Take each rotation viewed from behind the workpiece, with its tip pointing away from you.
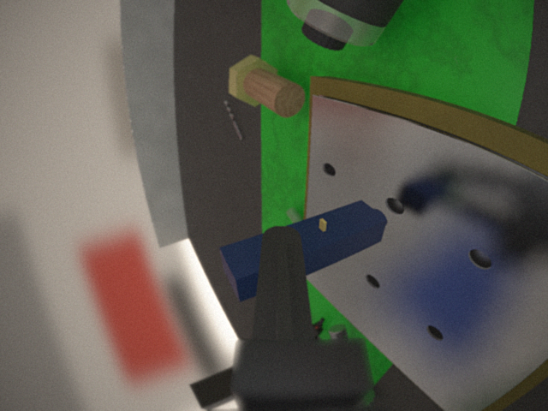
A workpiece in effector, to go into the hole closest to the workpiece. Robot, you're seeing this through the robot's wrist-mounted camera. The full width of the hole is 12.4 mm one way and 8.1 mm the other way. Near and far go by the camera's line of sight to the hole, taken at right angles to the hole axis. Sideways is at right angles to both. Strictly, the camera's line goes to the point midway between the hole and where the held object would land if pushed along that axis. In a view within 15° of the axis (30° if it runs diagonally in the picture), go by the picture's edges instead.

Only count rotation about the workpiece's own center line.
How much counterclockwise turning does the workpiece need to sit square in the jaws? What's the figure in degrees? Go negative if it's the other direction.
0
